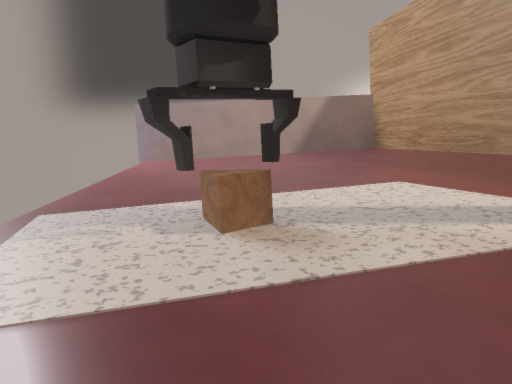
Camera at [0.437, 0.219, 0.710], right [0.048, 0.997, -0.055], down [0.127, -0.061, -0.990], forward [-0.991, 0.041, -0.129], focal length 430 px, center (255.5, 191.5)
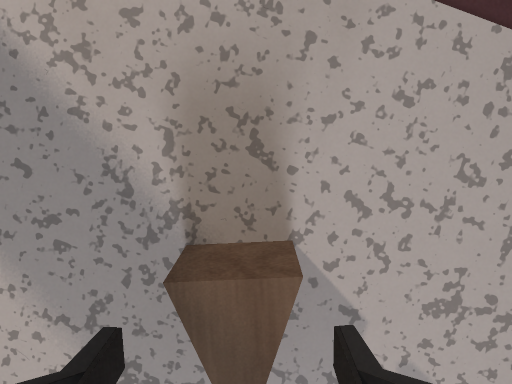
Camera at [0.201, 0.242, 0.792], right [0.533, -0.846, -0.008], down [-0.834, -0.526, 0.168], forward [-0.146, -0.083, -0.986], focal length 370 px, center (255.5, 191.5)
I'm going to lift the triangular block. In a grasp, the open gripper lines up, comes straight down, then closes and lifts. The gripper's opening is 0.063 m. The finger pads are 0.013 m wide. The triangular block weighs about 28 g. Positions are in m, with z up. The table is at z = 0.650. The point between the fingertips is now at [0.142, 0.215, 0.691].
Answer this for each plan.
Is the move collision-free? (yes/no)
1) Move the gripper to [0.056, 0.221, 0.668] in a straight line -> no
